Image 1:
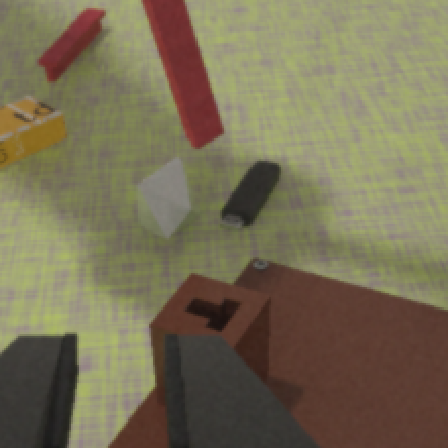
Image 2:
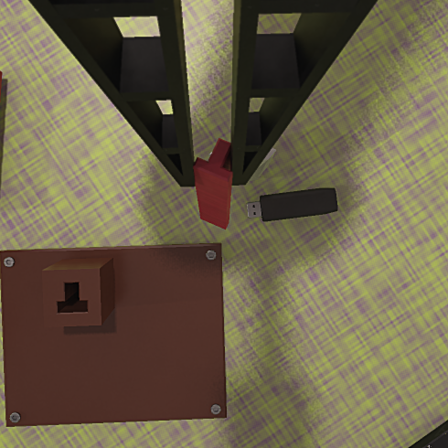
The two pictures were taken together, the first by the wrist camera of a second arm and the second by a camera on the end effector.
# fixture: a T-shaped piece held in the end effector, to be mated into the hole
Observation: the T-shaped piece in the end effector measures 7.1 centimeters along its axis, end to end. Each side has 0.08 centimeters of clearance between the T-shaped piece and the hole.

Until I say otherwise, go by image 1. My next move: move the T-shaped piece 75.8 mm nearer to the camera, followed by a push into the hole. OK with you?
No. Tilt the T-shaped piece's tail end 15° to the right and 8° nearer to the camera, pivoting on its leading end. Turn it 26° anticlockwise, as seen from its tail end. Then make that move, and guide it straight in.
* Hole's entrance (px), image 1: (210, 309)
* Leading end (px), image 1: (202, 139)
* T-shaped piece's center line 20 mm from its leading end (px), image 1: (184, 82)
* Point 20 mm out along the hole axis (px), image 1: (208, 252)
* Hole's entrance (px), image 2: (71, 297)
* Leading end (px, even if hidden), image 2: (218, 212)
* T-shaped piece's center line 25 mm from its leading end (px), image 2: (218, 197)
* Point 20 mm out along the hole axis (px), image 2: (58, 308)
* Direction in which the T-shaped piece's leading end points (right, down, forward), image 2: [-0.01, 0.28, 0.96]
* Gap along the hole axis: 11.0 mm
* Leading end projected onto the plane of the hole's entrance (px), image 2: (218, 210)
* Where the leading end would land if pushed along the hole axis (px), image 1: (203, 168)
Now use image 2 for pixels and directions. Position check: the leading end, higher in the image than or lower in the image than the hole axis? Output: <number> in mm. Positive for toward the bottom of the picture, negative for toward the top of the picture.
-38.6
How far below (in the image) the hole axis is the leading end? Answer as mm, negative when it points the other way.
-38.6
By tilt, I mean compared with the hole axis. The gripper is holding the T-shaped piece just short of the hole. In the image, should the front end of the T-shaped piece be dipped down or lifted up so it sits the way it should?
up
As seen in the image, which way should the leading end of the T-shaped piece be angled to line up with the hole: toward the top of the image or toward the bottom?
top
